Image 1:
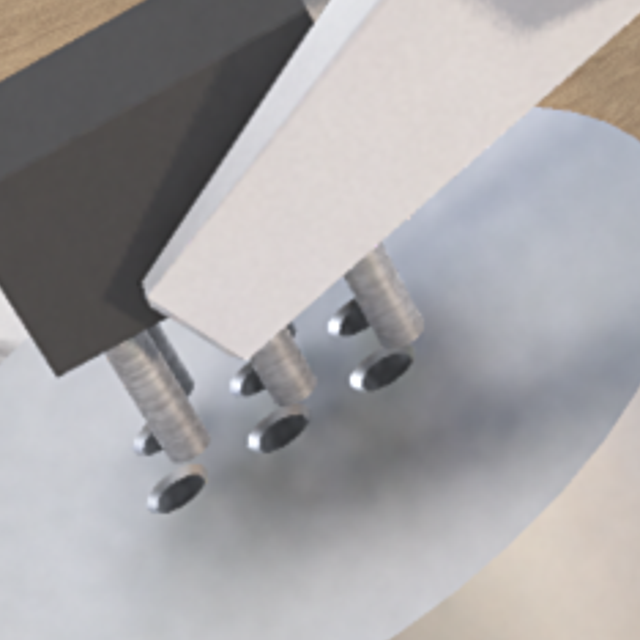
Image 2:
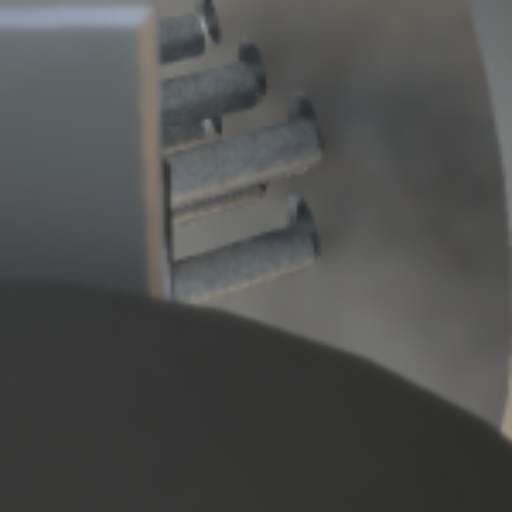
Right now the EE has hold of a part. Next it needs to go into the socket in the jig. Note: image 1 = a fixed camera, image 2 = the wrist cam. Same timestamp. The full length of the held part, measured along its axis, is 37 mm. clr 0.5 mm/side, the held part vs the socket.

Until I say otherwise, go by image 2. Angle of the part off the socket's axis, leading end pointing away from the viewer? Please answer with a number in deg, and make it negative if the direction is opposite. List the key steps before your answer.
If it were straight, the part would be seen about 70° from end-on
It's seen about 67° from end-on
Its tail end leans 70 - 67 = 3° toward the viewer, so its leading end points away from the viewer
=> 3

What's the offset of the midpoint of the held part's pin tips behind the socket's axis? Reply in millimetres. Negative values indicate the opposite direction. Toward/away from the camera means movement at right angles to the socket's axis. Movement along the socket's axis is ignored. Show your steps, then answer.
Image 2: leading end at [246, 134], socket at [252, 119]
Image 1: leading end at [285, 364], socket at [269, 400]
Let g be the gap along the axis, d the offset away from image 2's camera, and s the offset downward in image 2
s ≈ 1.4 mm
In image 2 it looks 1.0 mm out along the axis: 0.94 g + 0.35 d = 1.0
In image 1 it looks 3.4 mm across the axis (right is positive): -0.88 d + 0.47 s = 3.4
Solving: g = 2.2 mm, d = -3.1 mm
=> -3.1

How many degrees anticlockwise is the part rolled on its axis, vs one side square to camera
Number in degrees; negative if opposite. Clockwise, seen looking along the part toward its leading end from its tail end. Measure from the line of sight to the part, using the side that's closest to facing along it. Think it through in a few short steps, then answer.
Across its leading end, its midline runs from [245, 195] to [247, 70]
Square to the camera, that would run from [266, 207] to [227, 63]
So it's rolled about 36° clockwise
=> -36

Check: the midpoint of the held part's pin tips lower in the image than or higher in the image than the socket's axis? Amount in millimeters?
1.4 mm lower
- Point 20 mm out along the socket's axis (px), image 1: [168, 252]
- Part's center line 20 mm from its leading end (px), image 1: [194, 207]
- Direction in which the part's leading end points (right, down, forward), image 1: [0.47, 0.77, 0.43]
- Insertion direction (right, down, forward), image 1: [0.52, 0.73, 0.44]
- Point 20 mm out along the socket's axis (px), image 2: [70, 165]
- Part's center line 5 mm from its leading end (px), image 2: [202, 146]
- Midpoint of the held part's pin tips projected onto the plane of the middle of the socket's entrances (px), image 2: [266, 129]
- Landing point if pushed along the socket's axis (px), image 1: [296, 380]
